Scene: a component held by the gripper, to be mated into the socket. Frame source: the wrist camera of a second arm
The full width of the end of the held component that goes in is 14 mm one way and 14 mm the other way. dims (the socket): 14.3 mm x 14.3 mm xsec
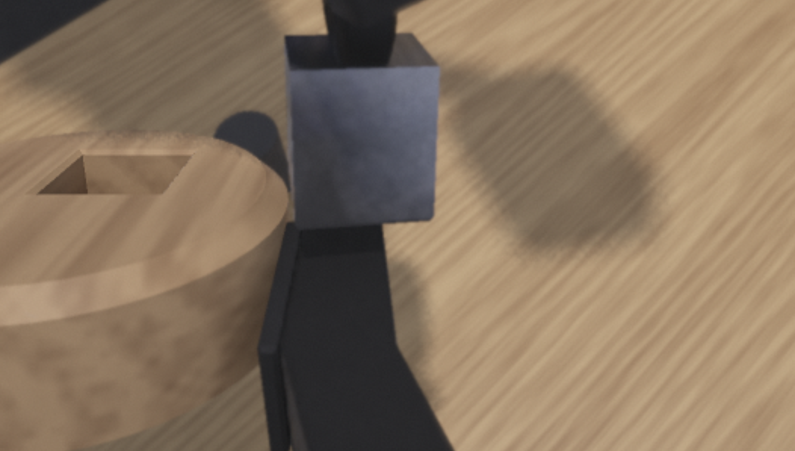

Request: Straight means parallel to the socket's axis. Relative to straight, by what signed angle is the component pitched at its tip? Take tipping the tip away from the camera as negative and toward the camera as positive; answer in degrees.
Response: -3°
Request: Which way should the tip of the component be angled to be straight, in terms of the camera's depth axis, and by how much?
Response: Toward the camera, 3°
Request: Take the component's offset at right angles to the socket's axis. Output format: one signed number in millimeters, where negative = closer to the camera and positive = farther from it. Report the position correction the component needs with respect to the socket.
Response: 17
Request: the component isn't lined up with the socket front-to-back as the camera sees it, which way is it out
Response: forward, toward the camera
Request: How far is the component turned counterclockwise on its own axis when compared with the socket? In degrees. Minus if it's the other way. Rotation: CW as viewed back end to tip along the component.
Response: 11
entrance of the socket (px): (117, 170)
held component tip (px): (357, 197)
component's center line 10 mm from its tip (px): (356, 110)
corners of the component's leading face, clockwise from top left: (292, 176), (406, 170), (430, 221), (298, 229)
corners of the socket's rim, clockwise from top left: (31, 192), (81, 150), (192, 150), (159, 192)
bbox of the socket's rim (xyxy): [31, 150, 192, 192]
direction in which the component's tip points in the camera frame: [-0.02, 0.94, 0.35]
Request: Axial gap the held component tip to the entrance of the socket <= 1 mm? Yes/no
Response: yes
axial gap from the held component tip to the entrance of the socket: 1 mm
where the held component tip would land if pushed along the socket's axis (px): (357, 202)
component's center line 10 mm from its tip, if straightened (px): (355, 108)
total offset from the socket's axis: 31 mm
